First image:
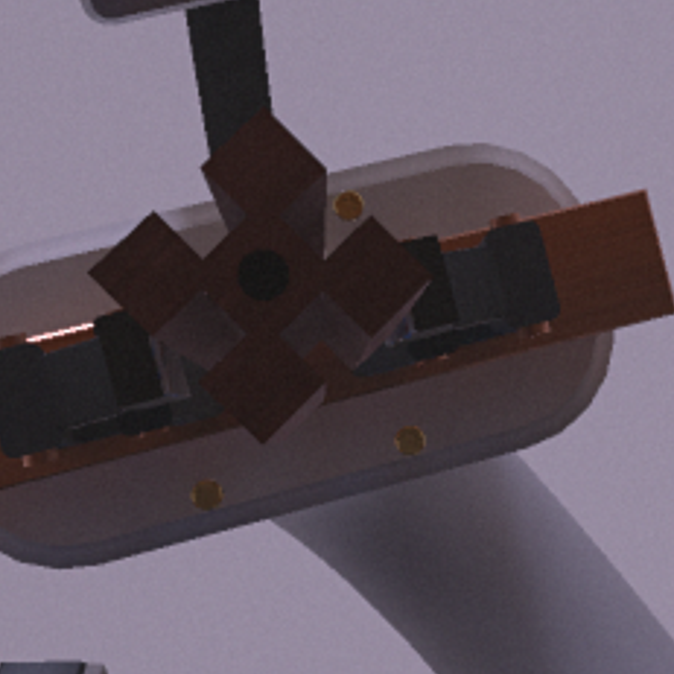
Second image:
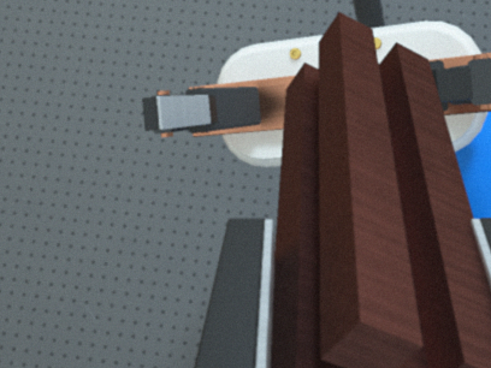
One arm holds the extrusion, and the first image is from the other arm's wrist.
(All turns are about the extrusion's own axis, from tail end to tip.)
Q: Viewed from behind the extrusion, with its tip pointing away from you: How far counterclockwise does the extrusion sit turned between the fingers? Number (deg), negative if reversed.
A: -30
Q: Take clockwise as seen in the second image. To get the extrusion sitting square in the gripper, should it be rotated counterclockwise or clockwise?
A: Counterclockwise
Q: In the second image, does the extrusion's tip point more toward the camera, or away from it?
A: Away
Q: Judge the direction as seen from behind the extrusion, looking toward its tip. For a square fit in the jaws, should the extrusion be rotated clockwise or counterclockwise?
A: Counterclockwise
